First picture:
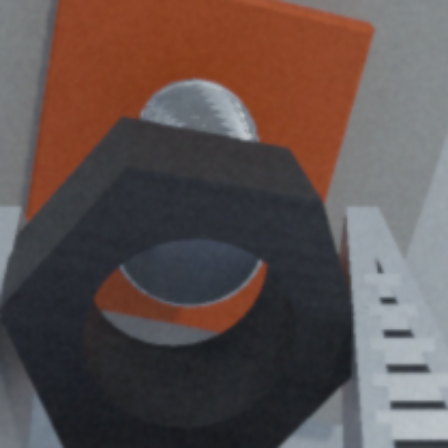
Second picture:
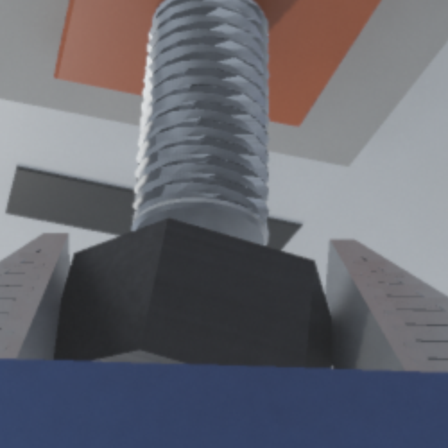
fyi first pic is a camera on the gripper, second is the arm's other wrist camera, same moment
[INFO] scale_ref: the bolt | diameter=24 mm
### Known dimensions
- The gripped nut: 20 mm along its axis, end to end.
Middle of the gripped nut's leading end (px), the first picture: (177, 265)
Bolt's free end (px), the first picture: (189, 238)
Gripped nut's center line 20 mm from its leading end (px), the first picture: (191, 336)
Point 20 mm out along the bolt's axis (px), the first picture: (185, 300)
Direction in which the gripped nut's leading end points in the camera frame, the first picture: [-0.16, -0.41, 0.90]
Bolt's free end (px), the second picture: (199, 240)
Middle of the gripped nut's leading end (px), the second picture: (205, 289)
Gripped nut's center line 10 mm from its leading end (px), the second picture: (195, 346)
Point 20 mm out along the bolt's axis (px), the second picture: (193, 353)
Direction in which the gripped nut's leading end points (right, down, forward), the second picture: [0.21, -0.80, 0.56]
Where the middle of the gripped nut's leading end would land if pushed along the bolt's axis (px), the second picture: (207, 240)
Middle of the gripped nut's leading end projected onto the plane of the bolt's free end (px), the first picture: (179, 239)
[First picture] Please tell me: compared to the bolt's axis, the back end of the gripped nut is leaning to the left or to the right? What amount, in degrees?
Right, 7°
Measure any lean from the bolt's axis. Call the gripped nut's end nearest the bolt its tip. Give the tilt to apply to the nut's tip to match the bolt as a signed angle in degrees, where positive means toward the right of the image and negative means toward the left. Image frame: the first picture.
+7°
